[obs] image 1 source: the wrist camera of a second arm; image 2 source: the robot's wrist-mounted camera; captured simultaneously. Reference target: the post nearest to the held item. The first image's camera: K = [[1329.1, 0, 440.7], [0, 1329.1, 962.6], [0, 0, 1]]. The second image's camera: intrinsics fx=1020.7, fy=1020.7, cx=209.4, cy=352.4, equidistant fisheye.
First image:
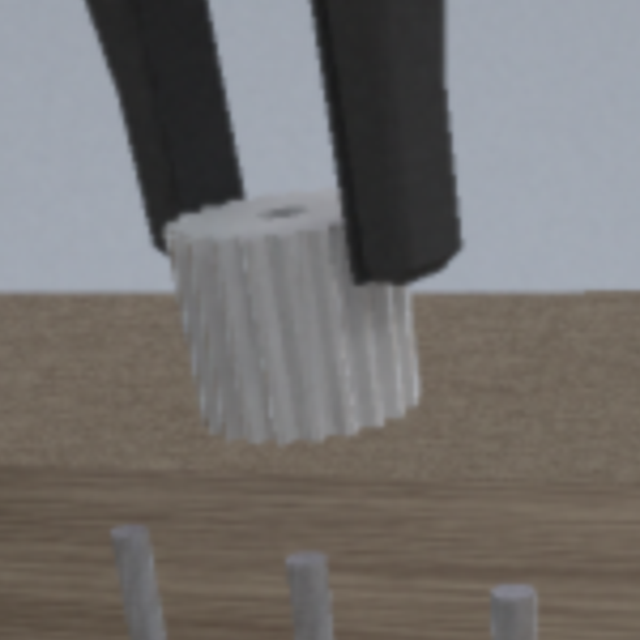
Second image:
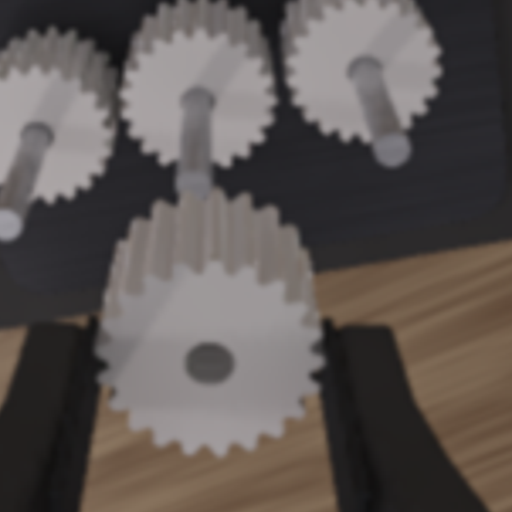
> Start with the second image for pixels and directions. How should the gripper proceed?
Swing the held item's tail end 5° away from the camera, pivoting on its leading end. Move the held item 2.9 mm left and 5.8 mm toward the camera. Then guide it straight on.
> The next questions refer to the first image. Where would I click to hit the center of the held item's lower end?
(312, 407)
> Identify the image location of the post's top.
(306, 558)
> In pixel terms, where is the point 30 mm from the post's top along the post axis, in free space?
(280, 303)
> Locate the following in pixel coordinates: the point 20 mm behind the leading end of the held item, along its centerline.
(284, 229)
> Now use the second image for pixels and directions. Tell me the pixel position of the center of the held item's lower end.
(211, 280)
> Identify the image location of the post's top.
(193, 186)
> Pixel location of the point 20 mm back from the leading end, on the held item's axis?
(209, 356)
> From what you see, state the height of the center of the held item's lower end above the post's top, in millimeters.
17.1 mm
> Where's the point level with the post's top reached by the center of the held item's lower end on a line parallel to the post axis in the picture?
(212, 220)
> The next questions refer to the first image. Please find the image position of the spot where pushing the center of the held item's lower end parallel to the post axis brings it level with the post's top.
(324, 542)
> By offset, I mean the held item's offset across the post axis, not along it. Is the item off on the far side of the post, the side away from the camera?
Yes
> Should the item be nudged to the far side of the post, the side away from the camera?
No
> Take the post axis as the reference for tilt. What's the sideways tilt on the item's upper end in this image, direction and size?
Left, 4°
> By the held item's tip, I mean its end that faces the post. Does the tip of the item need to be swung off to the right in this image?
No.
